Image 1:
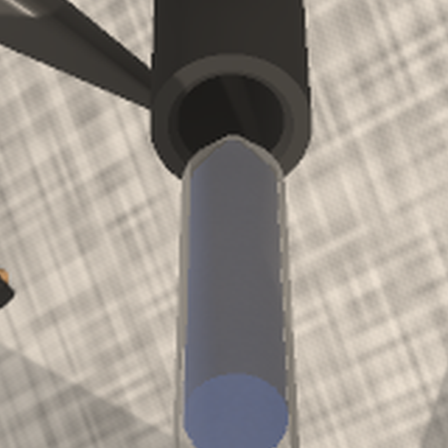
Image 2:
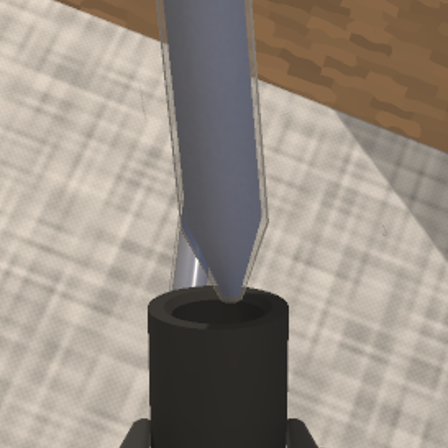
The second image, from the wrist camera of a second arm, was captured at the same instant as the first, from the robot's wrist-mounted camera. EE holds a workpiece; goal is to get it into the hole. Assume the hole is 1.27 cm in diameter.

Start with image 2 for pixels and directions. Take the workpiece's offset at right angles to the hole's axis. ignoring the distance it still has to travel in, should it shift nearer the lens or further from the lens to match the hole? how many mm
nearer the lens, 1.7 mm
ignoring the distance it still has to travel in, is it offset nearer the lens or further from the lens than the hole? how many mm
further from the lens, 1.7 mm
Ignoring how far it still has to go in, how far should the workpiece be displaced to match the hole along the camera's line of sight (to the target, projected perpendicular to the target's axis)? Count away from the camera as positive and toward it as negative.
-1.7 mm
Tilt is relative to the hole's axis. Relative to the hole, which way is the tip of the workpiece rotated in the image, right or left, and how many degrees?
Right, 5 degrees
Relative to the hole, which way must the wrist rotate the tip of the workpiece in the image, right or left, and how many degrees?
Left, 5 degrees
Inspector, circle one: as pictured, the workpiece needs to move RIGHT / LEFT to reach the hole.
Left
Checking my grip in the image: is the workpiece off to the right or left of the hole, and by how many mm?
Right, 1.8 mm
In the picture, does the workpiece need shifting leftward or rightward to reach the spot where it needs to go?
It needs shifting leftward.
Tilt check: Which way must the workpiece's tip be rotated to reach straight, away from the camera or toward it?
The tip must be rotated 4° toward the camera.
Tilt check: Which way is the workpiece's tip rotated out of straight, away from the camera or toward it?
The tip is rotated 4° away from the camera.
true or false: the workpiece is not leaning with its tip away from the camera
false
